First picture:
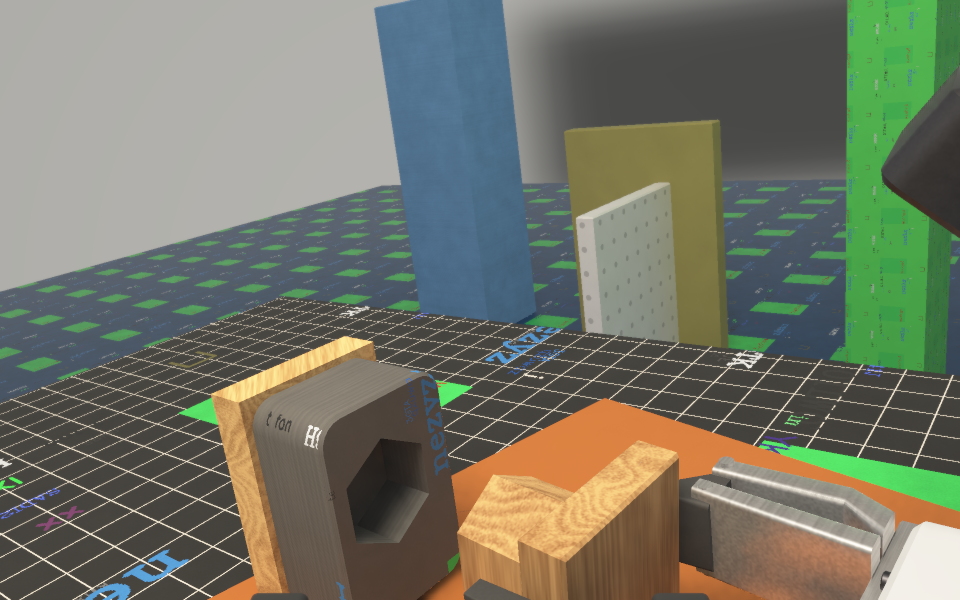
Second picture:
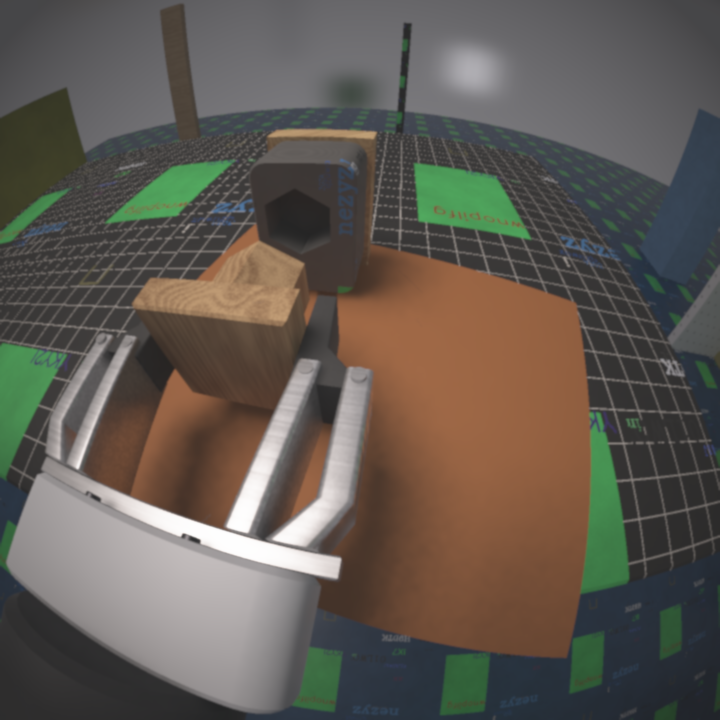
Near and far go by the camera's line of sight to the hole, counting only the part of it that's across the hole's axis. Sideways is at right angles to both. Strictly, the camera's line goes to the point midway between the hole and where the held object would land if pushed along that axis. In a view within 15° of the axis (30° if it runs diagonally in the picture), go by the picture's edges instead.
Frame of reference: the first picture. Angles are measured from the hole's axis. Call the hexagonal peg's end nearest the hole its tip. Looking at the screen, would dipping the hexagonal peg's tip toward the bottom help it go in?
Yes
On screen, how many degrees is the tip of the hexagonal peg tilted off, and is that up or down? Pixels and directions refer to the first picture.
4°, up
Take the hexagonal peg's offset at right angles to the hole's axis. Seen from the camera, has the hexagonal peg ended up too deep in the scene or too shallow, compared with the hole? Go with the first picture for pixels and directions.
Too deep
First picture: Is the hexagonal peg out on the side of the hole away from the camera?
Yes
